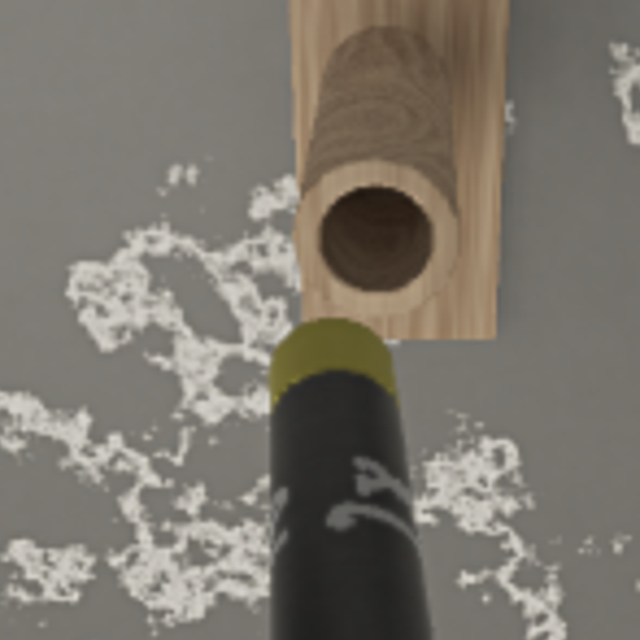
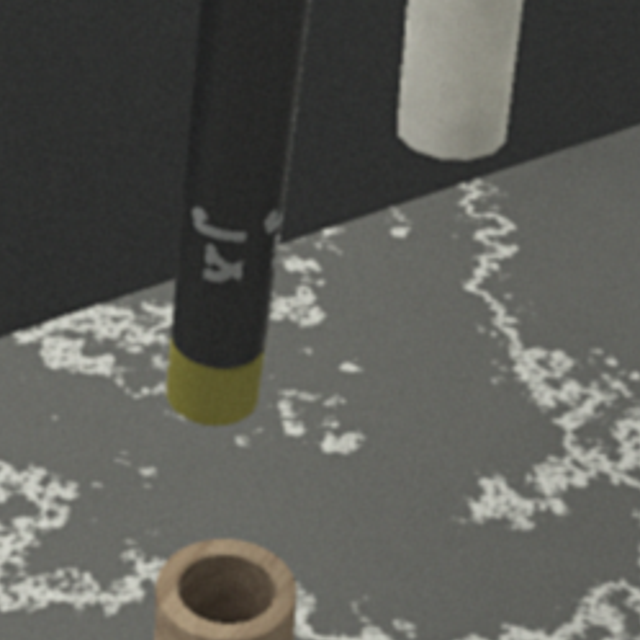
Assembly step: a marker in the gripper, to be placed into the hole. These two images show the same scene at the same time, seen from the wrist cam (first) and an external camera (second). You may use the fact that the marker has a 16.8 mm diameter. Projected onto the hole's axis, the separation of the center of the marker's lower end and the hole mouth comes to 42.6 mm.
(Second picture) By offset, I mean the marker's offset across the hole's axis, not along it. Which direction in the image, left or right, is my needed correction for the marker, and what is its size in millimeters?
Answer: Right, 4.2 mm
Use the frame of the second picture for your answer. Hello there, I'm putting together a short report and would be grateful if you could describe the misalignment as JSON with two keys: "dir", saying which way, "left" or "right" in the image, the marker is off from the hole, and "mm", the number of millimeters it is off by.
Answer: {"dir": "left", "mm": 4.2}
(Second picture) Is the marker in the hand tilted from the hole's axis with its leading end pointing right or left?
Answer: Left
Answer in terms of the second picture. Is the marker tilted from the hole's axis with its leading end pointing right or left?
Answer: Left
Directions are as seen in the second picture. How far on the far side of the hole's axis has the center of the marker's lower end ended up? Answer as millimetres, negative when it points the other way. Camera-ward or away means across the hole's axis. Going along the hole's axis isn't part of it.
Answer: 2.5
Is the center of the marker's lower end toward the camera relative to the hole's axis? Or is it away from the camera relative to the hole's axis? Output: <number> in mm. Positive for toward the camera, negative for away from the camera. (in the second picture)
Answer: -2.5
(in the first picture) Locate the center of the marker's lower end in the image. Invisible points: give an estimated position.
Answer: [331, 368]
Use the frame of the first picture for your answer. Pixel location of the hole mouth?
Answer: [376, 241]
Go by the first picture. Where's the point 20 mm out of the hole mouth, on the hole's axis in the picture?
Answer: [372, 295]
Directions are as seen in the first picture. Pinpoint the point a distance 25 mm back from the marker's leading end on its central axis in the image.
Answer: [339, 475]
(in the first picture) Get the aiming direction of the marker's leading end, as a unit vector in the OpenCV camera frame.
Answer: [-0.10, -0.59, 0.80]
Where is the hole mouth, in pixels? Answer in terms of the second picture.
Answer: [226, 586]
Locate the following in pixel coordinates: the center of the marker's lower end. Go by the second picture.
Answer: [211, 397]
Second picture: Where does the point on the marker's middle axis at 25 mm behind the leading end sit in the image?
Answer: [223, 289]
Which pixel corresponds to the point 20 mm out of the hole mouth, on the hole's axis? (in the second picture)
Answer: [230, 505]
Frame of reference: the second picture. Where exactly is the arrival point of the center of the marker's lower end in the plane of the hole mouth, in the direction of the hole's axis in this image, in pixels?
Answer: [204, 576]
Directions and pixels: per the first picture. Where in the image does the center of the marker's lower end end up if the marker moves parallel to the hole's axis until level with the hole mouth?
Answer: [345, 241]
